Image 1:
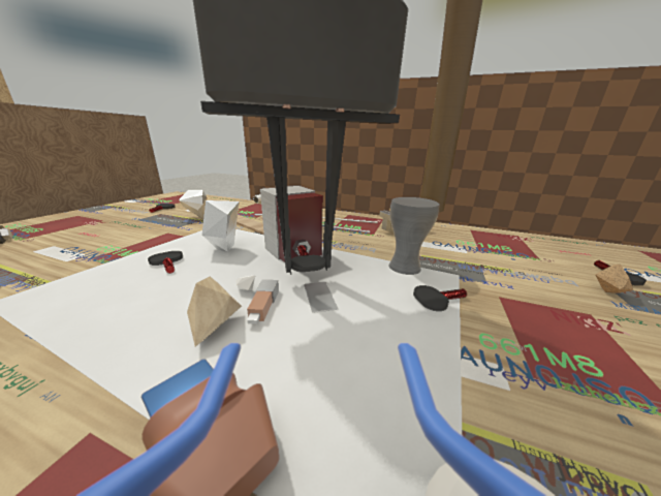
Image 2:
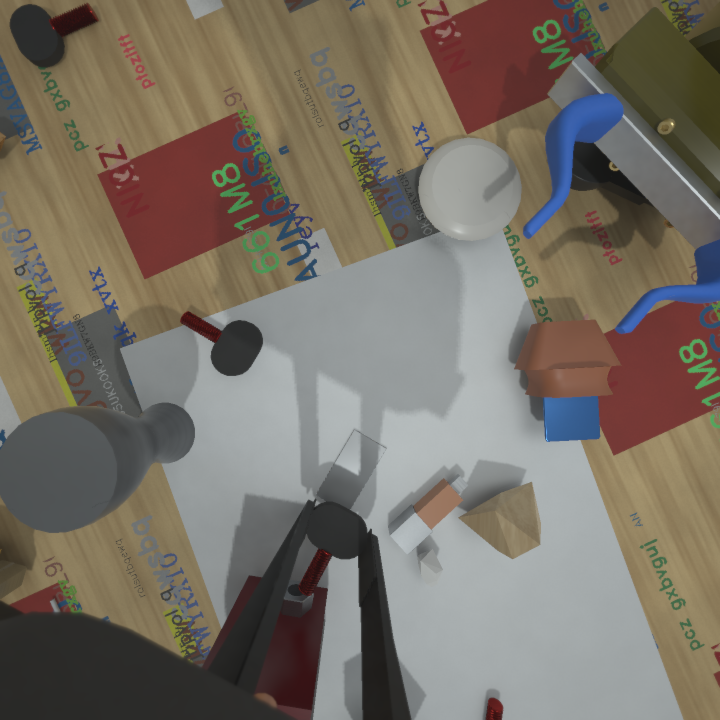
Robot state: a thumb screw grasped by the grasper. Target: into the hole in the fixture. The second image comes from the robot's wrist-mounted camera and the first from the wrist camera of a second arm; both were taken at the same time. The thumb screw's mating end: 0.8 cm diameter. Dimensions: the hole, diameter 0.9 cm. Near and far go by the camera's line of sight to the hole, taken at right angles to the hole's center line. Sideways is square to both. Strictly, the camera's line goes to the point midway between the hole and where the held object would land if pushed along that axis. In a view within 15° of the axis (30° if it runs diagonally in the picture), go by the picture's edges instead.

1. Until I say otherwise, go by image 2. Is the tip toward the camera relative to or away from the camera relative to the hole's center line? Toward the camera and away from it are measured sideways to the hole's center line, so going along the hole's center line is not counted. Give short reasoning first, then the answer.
Image 2: tip at [305, 590], hole at [296, 590]
Image 1: tip at [301, 248], hole at [303, 249]
Let g be the gap along the axis, d the offset away from image 2's camera, and s the offset to the right in image 2
s ≈ 4.1 mm
In image 2 it looks 0.4 mm out along the axis: 0.83 g + 0.55 d - 0.01 s = 0.4
In image 1 it looks 0.7 mm across the axis (down is positive): 0.72 d + 0.7 s = 0.7
Solving: g = 2.5 mm, d = -3.0 mm
Final answer: Toward
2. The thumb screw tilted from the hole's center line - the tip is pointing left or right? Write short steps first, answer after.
Tip at [305, 590]
30 mm back along its center line: [334, 534]
If it were straight, that would be at [315, 529]
The difference has a component of 19.7 px right
At about 2.05 px/mm, that's 19.7 / 2.05 = 9.6 mm
Its rear end leans asin(9.6 / 30) = 19° that way, so its tip points left
Final answer: Left
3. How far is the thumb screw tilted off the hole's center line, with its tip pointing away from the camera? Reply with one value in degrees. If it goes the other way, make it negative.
0
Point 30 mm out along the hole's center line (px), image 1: [319, 260]
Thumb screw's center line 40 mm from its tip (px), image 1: [309, 267]
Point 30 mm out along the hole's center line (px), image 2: [306, 530]
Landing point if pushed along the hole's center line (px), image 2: [304, 595]
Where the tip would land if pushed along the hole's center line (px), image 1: [299, 247]
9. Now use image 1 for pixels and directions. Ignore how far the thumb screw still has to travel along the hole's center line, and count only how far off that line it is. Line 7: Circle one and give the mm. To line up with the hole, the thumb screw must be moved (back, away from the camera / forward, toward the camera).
Back, away from the camera, 5.1 mm
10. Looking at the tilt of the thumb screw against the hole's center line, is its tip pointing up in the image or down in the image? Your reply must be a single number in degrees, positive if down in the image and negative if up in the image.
-13
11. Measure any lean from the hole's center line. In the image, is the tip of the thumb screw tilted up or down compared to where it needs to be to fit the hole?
up
